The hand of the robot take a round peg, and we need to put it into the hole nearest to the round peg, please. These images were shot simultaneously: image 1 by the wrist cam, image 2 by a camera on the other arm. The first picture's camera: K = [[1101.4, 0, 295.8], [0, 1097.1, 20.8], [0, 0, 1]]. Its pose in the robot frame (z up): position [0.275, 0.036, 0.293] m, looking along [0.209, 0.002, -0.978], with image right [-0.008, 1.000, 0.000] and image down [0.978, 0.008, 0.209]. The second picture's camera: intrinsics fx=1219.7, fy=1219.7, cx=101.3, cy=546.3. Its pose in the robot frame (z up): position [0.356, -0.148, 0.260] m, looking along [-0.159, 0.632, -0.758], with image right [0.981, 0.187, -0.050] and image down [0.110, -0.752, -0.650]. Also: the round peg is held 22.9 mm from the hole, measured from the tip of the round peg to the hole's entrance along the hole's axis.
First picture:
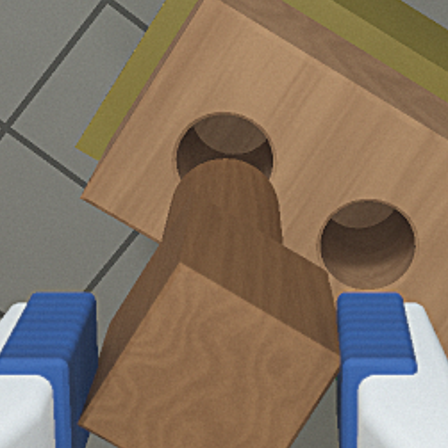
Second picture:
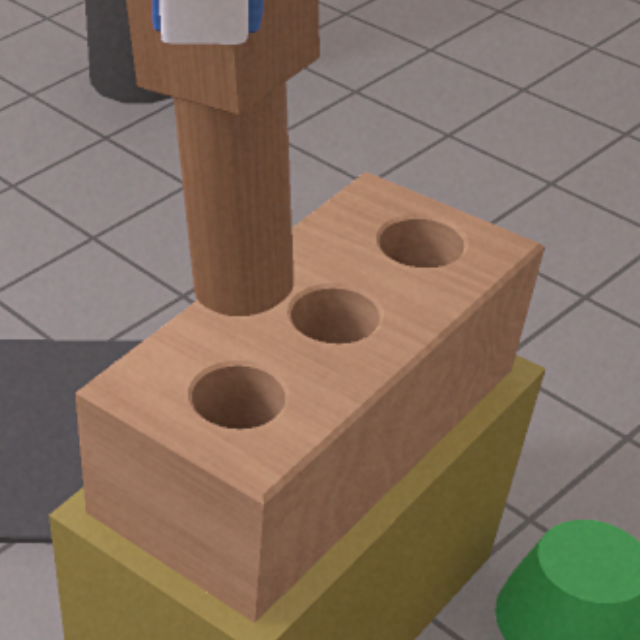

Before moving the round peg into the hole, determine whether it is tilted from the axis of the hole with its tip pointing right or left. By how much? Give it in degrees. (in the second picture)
Right, 6 deg
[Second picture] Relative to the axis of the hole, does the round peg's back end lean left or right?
Left
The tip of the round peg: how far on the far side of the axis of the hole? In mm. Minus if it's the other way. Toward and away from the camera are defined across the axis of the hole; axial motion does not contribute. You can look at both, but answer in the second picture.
+1.6
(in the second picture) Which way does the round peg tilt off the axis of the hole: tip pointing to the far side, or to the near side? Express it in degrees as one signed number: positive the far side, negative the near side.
-3
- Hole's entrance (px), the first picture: [224, 162]
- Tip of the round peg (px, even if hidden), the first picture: [225, 209]
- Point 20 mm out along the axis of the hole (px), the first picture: [216, 203]
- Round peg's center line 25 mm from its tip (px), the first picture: [221, 259]
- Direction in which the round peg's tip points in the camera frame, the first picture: [-0.04, -0.11, 0.99]
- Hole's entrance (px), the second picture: [238, 393]
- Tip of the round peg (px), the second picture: [244, 290]
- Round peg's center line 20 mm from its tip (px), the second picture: [236, 188]
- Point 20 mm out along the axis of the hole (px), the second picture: [242, 309]
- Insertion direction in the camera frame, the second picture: [0.05, 0.65, 0.76]
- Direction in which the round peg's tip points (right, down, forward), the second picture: [0.14, 0.69, 0.71]
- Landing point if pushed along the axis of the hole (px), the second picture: [239, 388]
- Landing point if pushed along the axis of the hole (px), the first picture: [233, 162]
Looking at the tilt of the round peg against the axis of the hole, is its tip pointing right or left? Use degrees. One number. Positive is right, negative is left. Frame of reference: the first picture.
-1
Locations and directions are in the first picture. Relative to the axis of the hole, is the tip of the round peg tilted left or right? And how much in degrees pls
Left, 1 deg
